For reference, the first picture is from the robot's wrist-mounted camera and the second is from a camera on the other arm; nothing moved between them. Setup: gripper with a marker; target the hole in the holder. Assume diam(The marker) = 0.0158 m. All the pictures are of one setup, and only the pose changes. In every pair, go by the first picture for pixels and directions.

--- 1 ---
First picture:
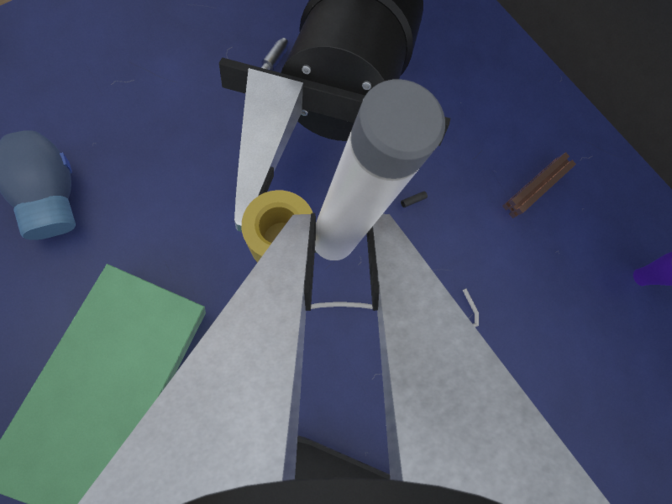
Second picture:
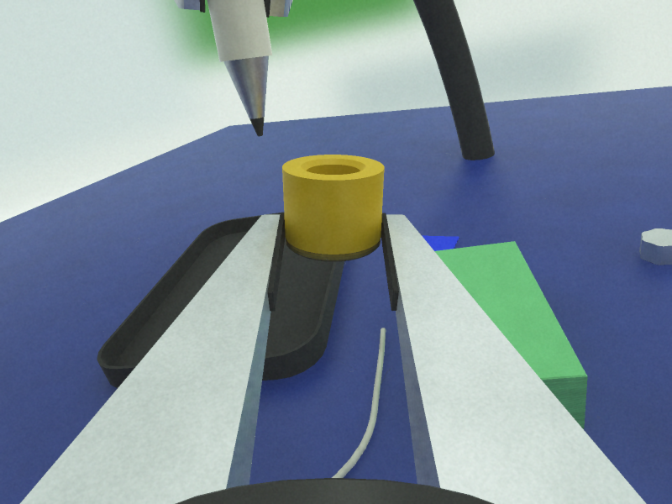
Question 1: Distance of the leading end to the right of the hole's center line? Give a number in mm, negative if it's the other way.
+18.1
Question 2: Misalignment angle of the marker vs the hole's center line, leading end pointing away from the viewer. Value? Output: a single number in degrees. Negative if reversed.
+4
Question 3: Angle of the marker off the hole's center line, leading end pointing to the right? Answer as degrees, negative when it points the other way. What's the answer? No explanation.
-6
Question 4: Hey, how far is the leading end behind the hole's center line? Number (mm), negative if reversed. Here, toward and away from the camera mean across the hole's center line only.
-17.2
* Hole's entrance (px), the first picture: [278, 223]
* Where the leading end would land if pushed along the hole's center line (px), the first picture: [324, 258]

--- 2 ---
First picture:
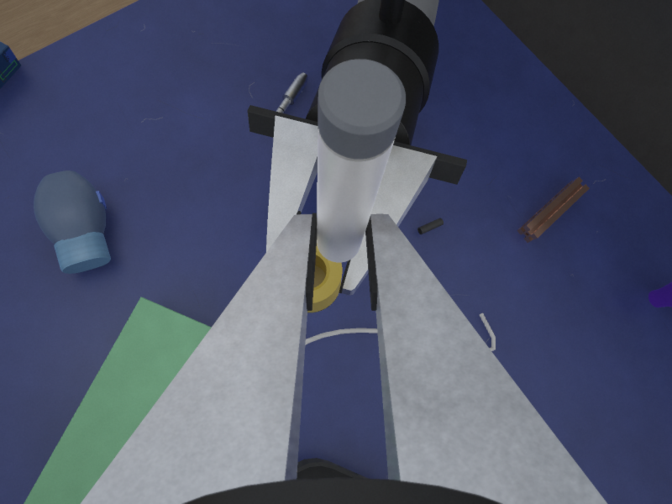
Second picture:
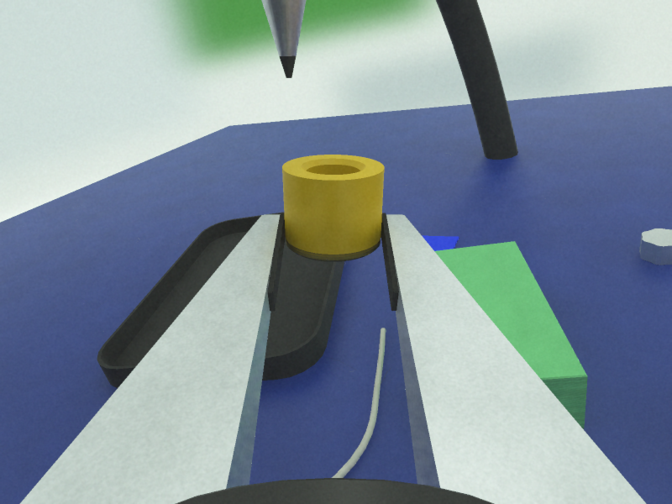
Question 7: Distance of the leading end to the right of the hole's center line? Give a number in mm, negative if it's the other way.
+12.4
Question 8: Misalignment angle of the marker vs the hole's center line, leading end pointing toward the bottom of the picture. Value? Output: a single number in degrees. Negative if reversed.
-1
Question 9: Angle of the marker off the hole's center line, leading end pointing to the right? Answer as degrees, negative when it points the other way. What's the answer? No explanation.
-2
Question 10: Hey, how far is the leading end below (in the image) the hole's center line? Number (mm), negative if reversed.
+2.0
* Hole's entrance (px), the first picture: [308, 269]
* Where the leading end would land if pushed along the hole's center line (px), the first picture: [335, 274]

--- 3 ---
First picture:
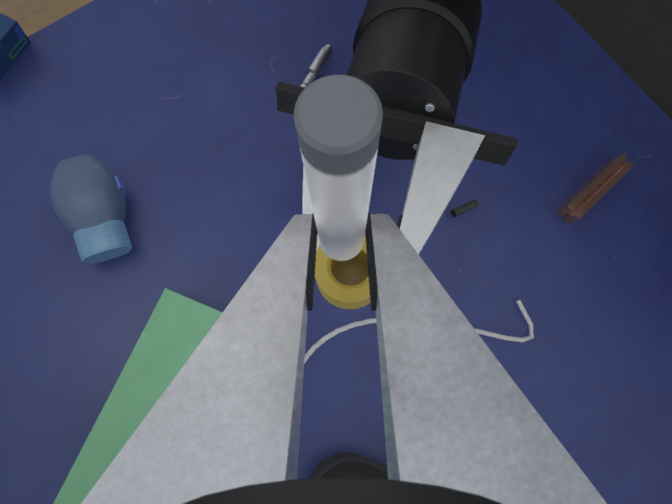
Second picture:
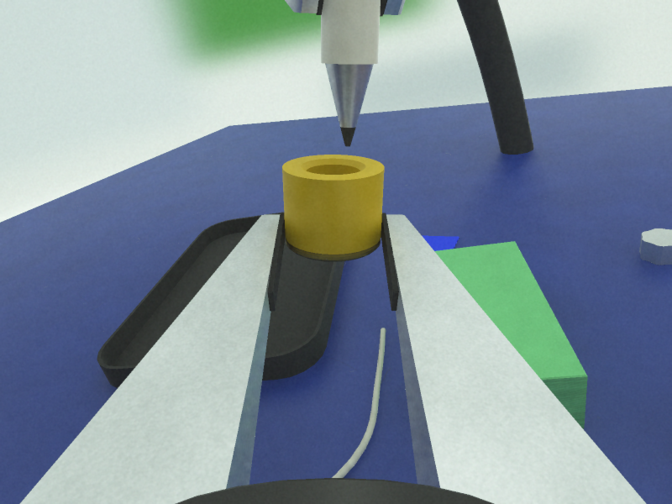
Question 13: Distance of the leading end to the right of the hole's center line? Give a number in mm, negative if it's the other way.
-3.6
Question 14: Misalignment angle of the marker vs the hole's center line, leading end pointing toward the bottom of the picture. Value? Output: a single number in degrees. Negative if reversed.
-1
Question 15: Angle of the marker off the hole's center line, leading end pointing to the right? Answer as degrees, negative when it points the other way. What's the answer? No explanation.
0
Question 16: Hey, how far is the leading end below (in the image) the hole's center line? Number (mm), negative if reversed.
-3.1
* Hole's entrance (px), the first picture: [350, 265]
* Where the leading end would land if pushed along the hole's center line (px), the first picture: [342, 257]

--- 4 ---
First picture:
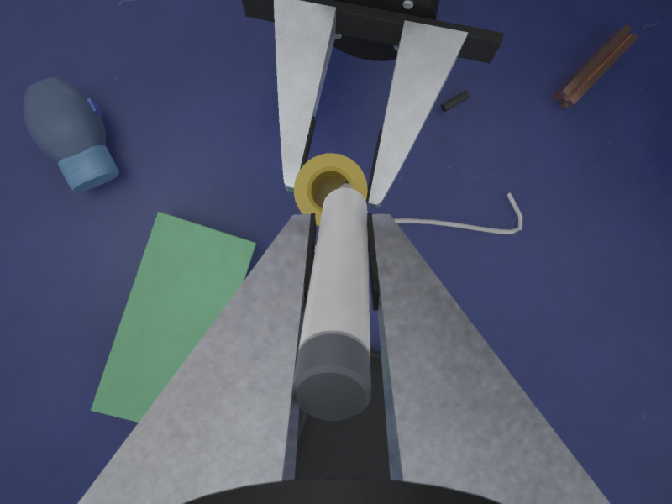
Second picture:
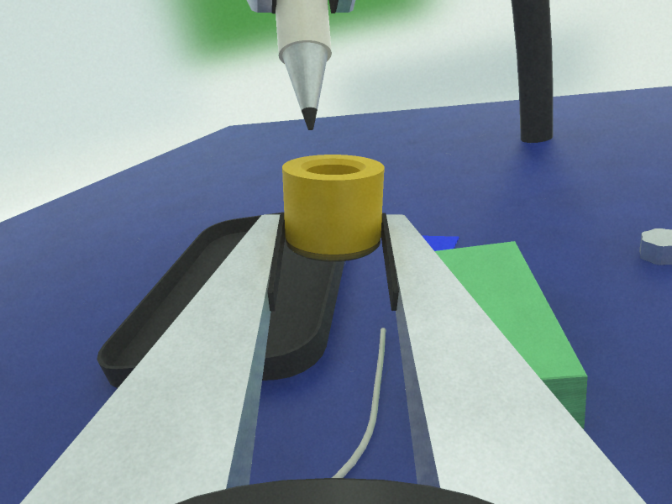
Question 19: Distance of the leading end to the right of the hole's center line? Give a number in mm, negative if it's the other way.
+7.0
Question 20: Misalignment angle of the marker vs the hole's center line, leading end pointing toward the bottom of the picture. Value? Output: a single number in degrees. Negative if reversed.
-31
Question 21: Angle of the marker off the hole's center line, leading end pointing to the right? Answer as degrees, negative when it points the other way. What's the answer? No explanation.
+1
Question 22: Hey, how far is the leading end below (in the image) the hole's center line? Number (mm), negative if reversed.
-1.1
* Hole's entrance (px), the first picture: [330, 190]
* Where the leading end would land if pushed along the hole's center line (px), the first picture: [347, 187]

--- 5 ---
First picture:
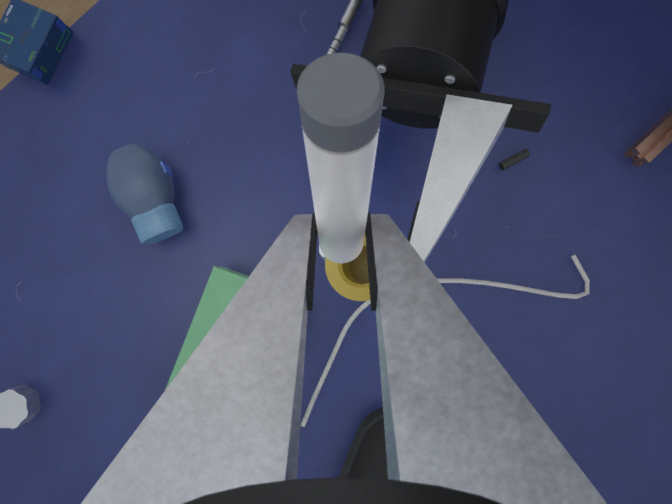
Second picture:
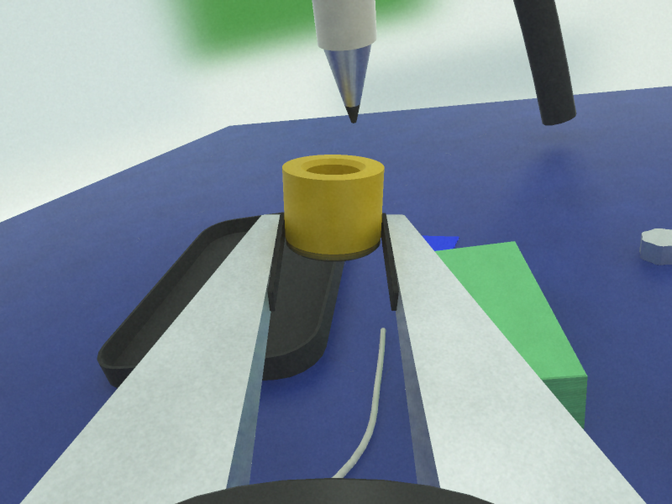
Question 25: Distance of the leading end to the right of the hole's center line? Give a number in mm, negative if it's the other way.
-6.0
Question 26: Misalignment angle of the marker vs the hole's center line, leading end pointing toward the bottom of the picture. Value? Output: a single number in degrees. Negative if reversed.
+13
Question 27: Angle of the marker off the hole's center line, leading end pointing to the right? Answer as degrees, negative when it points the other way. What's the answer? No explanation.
-10
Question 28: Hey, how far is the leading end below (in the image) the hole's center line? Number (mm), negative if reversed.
-1.0
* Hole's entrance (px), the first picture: [360, 264]
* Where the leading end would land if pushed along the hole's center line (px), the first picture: [346, 262]

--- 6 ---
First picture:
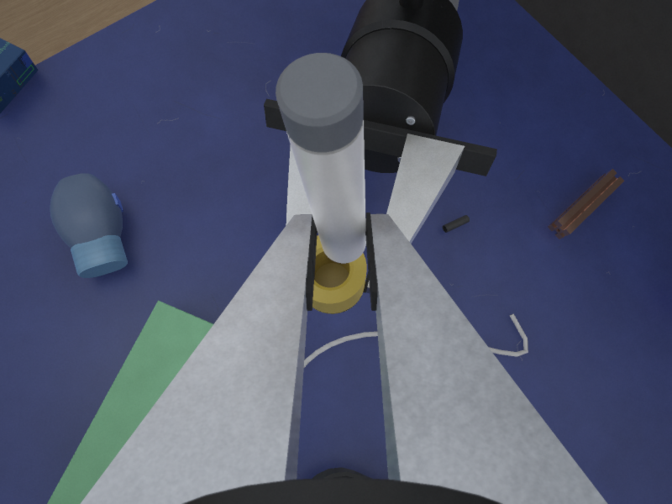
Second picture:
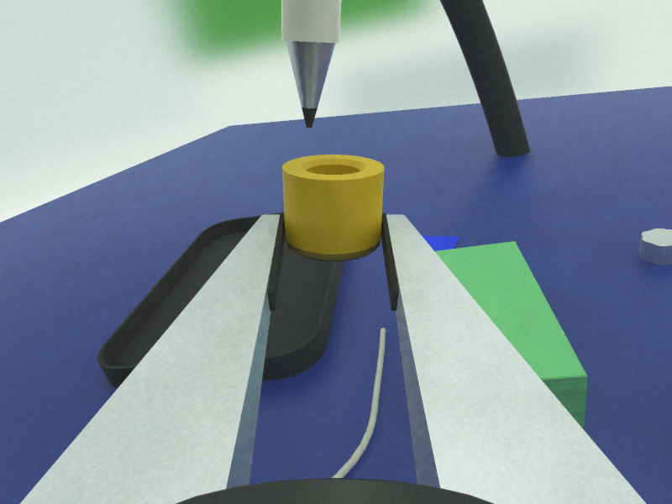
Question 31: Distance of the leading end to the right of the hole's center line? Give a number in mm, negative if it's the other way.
+7.2
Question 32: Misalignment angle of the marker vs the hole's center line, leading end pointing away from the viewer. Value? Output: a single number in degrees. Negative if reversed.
0
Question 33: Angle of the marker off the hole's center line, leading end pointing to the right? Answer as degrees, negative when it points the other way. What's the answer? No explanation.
+2
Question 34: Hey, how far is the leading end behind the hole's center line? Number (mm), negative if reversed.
-1.1
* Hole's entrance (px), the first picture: [330, 267]
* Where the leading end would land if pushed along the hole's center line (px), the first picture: [347, 268]
